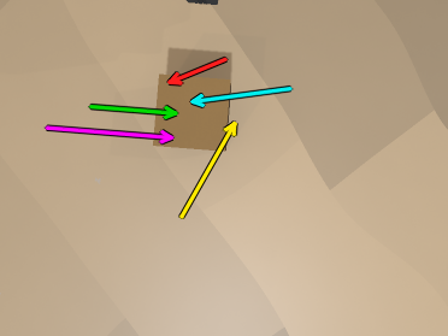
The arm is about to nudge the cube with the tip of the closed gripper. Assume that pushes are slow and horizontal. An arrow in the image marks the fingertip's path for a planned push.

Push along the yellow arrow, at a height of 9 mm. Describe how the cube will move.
It slides, and turns counterclockwise by about 45° (seen from above).
